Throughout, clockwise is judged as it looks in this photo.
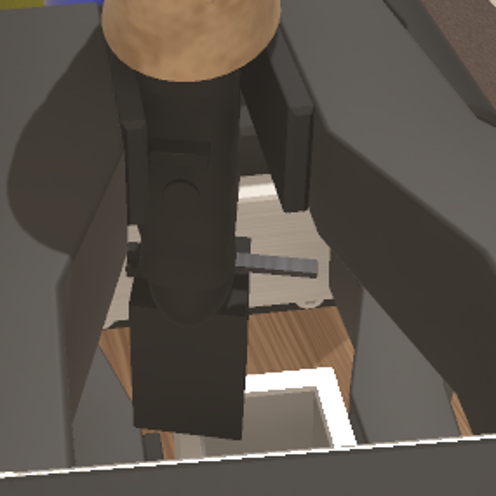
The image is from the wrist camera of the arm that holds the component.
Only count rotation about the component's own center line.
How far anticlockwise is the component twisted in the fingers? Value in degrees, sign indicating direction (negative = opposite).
-14
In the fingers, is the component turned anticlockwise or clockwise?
Clockwise
